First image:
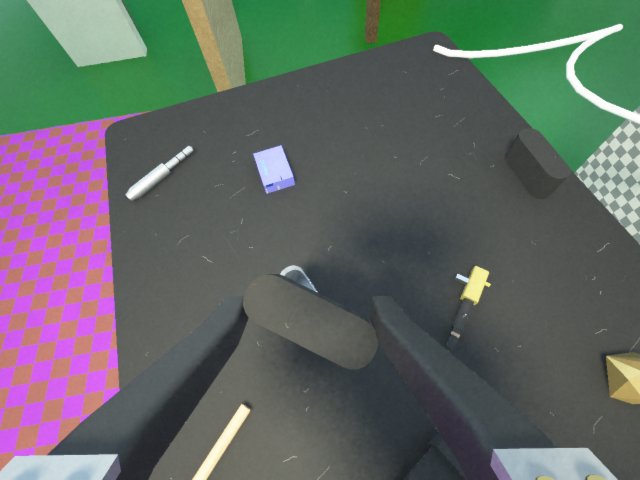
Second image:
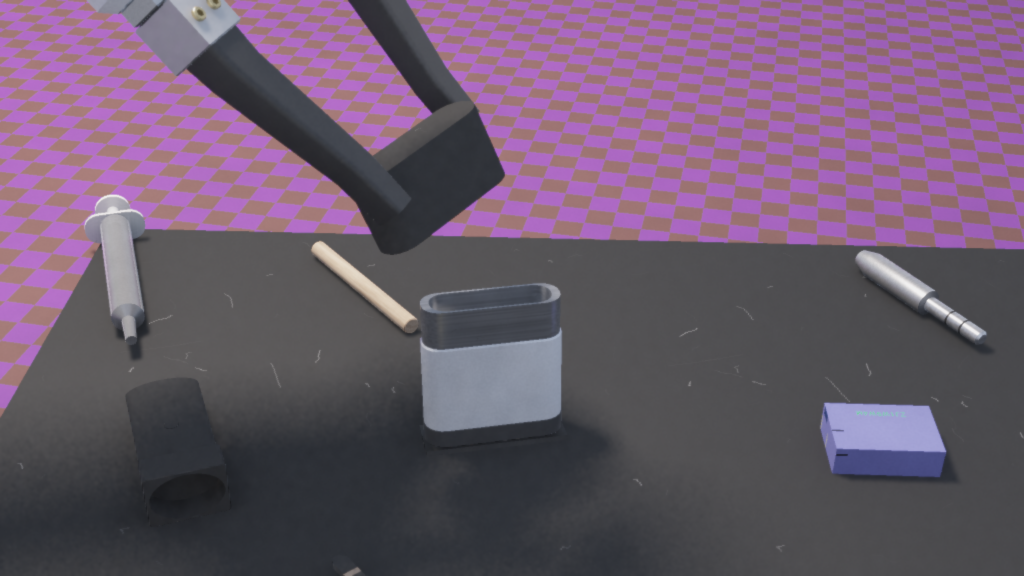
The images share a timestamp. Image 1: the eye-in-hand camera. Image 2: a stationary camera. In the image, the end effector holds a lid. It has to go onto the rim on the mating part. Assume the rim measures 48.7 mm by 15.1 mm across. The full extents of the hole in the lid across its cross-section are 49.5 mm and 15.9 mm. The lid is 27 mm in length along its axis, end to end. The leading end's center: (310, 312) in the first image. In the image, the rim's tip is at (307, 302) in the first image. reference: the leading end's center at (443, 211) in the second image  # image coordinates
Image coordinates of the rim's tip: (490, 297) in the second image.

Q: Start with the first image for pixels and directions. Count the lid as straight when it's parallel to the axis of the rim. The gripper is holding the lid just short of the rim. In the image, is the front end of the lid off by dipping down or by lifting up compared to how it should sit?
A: up
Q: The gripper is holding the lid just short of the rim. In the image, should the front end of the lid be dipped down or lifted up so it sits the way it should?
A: down
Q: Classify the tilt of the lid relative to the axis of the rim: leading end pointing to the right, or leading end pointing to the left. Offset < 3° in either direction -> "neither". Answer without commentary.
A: Left
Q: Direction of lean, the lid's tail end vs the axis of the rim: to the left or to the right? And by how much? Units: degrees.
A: 10° right
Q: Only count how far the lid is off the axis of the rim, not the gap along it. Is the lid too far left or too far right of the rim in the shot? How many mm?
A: Right, 7.6 mm
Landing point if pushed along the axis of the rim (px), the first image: (321, 325)
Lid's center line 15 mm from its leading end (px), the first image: (310, 317)
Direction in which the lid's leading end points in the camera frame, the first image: [-0.03, 0.09, 1.00]
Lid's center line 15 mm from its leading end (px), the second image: (425, 172)
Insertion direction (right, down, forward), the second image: [0.01, 0.89, 0.46]
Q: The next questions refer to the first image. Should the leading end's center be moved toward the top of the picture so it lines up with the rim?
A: Yes
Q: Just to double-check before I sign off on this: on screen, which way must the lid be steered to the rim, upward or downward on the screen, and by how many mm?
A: Upward, 13.1 mm
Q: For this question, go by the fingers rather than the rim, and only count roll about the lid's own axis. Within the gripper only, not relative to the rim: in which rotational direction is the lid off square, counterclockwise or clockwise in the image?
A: Clockwise
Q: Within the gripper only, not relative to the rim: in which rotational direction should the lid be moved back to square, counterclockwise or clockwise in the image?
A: Counterclockwise
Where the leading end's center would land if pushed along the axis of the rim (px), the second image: (446, 301)
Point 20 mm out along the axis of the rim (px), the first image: (300, 292)
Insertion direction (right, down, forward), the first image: [0.14, 0.41, 0.90]
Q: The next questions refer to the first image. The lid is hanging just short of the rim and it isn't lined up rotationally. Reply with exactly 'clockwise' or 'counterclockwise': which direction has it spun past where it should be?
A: counterclockwise
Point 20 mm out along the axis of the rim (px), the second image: (489, 245)
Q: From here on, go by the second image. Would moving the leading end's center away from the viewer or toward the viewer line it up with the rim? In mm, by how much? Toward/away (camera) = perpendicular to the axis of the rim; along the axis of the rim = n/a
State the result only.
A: 1.7 mm away
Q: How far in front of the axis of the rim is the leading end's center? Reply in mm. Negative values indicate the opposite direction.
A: 1.7
